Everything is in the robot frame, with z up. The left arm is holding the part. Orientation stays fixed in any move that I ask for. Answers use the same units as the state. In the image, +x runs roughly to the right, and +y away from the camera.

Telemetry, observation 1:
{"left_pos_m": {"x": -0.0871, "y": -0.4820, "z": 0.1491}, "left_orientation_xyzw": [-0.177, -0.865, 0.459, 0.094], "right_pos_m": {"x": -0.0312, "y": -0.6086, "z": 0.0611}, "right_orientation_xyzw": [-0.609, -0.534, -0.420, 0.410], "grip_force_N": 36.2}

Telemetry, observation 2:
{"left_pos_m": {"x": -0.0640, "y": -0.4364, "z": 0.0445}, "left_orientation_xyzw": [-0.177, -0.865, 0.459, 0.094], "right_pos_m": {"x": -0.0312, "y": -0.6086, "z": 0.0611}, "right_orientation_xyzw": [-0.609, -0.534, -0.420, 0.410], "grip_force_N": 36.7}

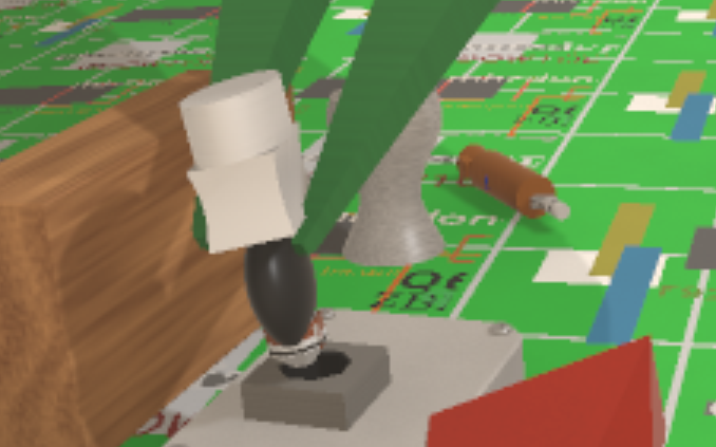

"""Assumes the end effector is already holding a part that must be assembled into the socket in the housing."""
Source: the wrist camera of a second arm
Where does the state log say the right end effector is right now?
{"x": -0.0312, "y": -0.6086, "z": 0.0611}
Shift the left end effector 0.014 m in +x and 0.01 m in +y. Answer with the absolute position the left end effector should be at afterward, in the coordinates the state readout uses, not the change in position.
{"x": -0.0500, "y": -0.4264, "z": 0.0445}
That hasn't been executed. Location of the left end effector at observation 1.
{"x": -0.0871, "y": -0.4820, "z": 0.1491}
